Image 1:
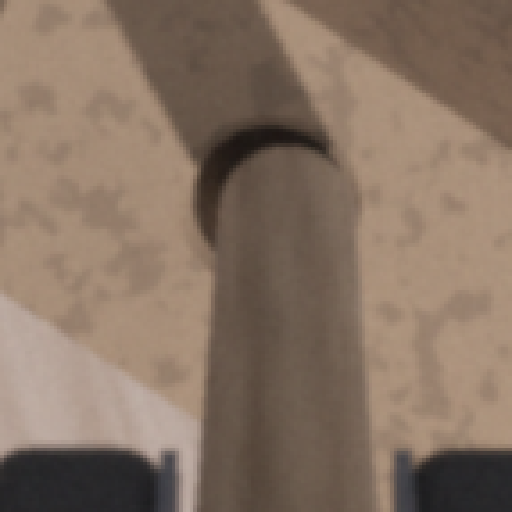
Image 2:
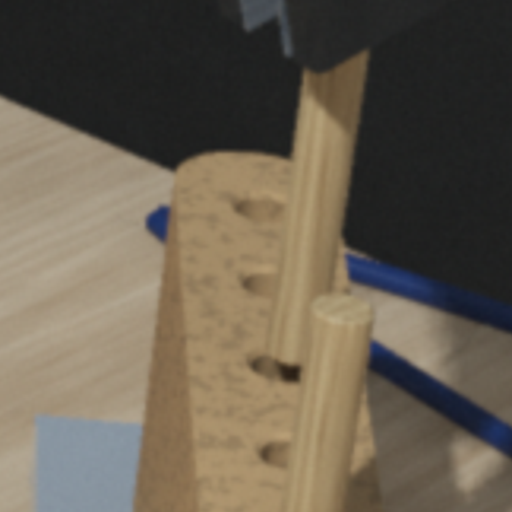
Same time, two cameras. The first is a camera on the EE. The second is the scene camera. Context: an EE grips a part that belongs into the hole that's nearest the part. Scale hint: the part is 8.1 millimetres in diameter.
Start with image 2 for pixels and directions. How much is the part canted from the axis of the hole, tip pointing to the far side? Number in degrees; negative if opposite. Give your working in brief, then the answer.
Tip at (293, 353)
30 mm back along its center line: (322, 157)
If it were straight, that would be at (322, 157)
The difference has a component of 0.0 px to the near side
At about 3.03 px/mm, that's 0.0 / 3.03 = 0.0 mm
Its tail end leans asin(0.0 / 30) = 0° that way
Answer: 0
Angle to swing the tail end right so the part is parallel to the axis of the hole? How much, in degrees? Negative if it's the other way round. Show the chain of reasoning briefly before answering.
Tip at (293, 353)
30 mm back along its center line: (322, 157)
If it were straight, that would be at (322, 157)
The difference has a component of 0.0 px right
At about 7.35 px/mm, that's 0.0 / 7.35 = 0.0 mm
Its tail end leans asin(0.0 / 30) = 0° that way
Answer: 0
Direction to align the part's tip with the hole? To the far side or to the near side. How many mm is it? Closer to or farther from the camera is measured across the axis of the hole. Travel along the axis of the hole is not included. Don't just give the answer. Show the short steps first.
Image 2: tip at (293, 353), hole at (285, 364)
Image 1: tip at (287, 210), hole at (269, 204)
Let g be the gap along the axis, d the offset away from image 2's camera, and s the offset to the right in image 2
s ≈ 1.0 mm
In image 2 it looks 1.6 mm out along the axis: 0.89 g + 0.45 d = 1.6
In image 1 it looks 0.3 mm out along the axis: 0.32 g - 0.61 d - 0.73 s = 0.3
Solving: g = 2.1 mm, d = -0.6 mm
Answer: far side, 0.6 mm
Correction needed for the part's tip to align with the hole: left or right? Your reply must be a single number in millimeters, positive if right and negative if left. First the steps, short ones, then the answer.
Tip at (293, 353), hole at (285, 364)
Gap along the axis ≈ 2.1 mm
Pushed straight in, it lands at (291, 367)
Its miss has a component of 7.0 px right
Scale that way ≈ 7.14 px/mm
Offset = 7.0 / 7.14 = 1.0 mm
Answer: -1.0
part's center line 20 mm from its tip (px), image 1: (286, 334)
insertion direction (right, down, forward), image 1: [-0.01, -0.13, 0.99]
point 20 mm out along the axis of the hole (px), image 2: (304, 234)
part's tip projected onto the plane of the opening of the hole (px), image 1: (287, 199)
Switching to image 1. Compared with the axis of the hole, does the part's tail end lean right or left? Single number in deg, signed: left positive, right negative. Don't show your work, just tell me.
0
